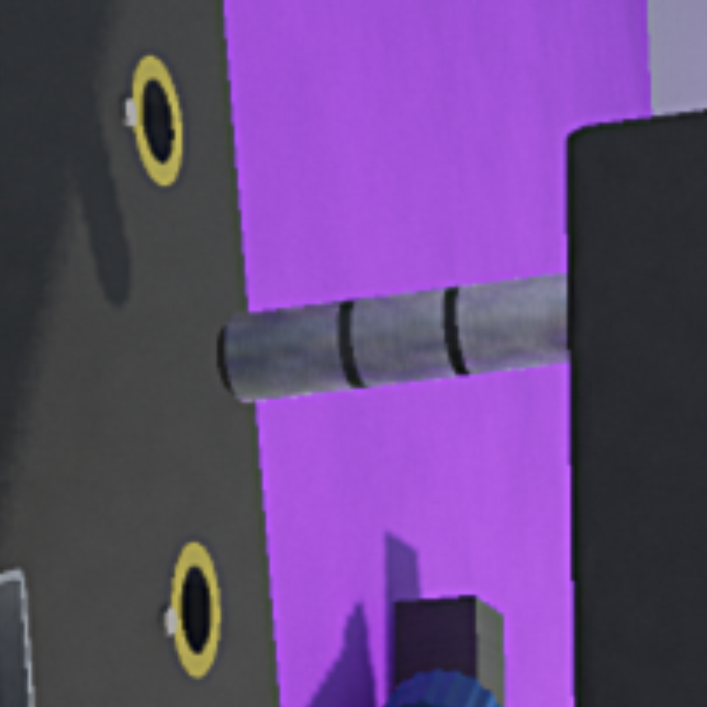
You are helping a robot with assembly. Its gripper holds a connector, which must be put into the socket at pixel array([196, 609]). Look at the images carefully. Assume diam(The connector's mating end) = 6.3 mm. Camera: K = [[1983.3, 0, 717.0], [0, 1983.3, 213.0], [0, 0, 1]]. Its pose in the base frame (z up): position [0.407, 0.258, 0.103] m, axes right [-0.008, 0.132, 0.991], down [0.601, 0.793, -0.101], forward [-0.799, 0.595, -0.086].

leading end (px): (227, 359)
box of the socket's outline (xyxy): [179, 564, 211, 654]
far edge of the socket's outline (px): (211, 605)
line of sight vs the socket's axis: 70°
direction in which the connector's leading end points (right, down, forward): [-0.99, 0.13, 0.07]
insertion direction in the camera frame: [-0.99, 0.10, 0.09]
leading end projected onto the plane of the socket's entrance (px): (138, 368)
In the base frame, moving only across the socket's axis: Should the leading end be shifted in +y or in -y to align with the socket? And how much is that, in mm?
+y, 18.9 mm
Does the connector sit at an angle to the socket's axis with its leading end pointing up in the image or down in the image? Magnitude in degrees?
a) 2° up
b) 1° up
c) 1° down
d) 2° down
d
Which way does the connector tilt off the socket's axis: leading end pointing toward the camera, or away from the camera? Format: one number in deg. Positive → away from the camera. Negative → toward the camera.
-1
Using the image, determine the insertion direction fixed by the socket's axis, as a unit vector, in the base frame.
[0.00, 0.00, -1.00]
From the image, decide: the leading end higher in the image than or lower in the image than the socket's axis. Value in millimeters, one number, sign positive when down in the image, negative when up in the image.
-17.9
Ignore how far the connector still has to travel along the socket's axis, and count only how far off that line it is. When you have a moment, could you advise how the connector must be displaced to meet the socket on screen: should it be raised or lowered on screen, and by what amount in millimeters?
Lowered, 17.9 mm
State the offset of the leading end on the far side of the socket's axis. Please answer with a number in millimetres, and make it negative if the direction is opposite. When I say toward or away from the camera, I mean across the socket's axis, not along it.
-8.6
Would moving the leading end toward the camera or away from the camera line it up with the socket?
away
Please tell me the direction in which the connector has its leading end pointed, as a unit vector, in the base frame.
[0.03, 0.01, -1.00]
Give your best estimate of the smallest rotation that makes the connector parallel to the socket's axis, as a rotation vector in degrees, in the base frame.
[-1, 2, 0]
